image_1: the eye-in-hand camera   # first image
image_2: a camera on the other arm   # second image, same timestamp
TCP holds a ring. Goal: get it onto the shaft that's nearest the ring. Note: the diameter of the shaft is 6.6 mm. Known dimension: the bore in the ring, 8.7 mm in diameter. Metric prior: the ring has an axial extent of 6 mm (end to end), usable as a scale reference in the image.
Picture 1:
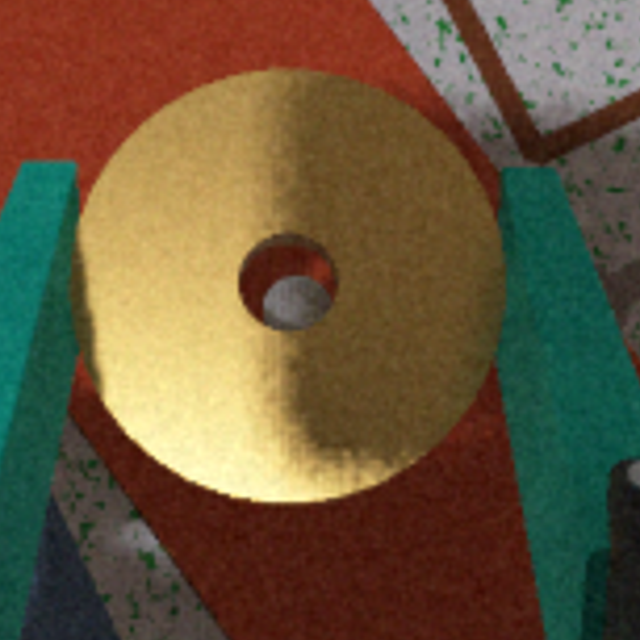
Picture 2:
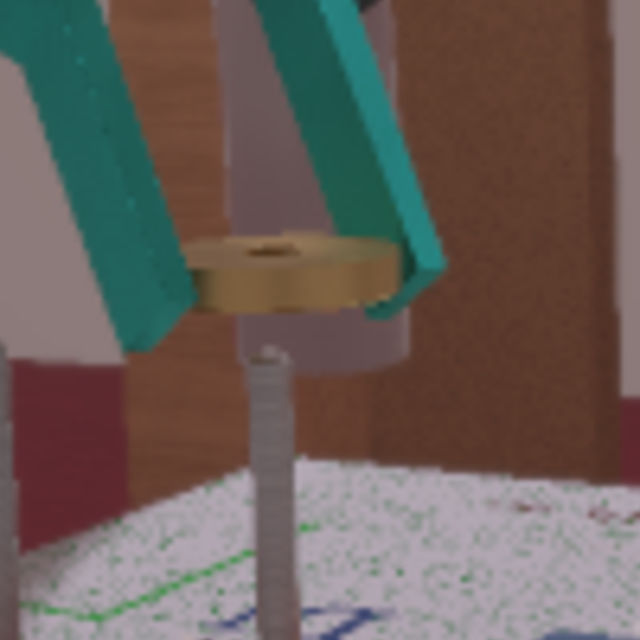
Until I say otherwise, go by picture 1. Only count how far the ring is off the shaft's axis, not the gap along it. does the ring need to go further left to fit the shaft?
no
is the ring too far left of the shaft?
yes
